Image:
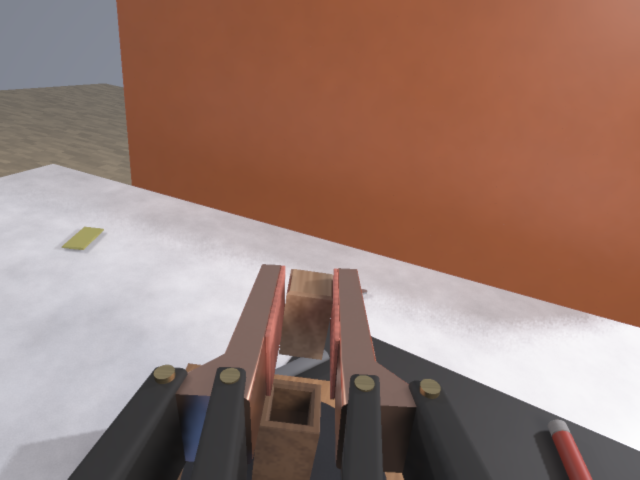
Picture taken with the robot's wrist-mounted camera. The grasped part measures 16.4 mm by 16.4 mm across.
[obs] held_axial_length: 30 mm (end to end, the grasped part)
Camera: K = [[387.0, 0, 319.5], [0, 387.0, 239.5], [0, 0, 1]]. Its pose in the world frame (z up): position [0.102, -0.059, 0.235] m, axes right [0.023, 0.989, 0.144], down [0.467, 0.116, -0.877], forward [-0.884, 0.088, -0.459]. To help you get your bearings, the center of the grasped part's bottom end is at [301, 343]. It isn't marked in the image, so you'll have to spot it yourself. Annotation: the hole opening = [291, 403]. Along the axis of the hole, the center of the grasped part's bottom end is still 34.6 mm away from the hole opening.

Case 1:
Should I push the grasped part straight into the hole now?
Yes. It's lined up and straight, so slide it straight in.

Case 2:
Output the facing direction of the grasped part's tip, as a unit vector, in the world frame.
[0.00, 0.00, -1.00]

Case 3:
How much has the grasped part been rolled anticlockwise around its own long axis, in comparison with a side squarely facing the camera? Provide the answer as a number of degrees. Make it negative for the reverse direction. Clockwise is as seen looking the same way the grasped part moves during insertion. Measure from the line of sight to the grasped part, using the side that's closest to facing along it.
2

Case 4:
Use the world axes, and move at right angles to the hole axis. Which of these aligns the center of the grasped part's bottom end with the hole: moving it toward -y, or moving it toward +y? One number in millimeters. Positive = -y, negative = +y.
0
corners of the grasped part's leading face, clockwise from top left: [285, 329], [320, 334], [319, 359], [281, 354]
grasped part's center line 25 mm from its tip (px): [309, 292]
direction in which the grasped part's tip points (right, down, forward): [-0.14, 0.88, 0.45]
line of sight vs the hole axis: 39°
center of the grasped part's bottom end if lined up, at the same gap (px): [301, 344]
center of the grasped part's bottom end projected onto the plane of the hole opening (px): [291, 403]
